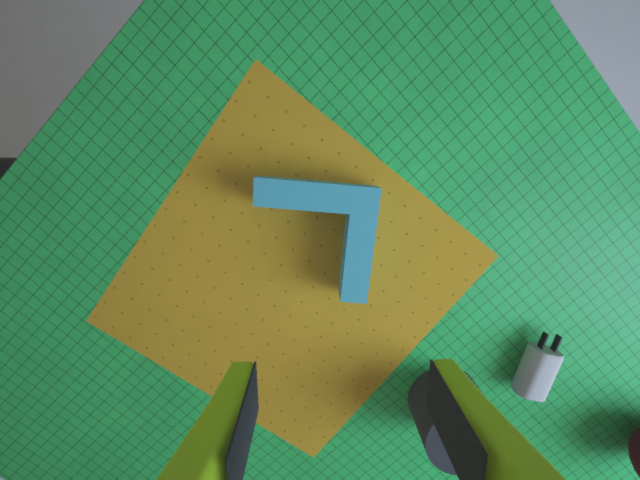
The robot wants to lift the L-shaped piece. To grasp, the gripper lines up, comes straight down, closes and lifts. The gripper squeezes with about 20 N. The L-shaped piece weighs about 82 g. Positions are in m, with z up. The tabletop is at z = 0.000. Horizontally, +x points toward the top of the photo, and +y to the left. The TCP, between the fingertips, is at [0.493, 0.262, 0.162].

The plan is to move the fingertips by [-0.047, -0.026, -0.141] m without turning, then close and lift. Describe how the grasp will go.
The fingers miss it, and close on air.
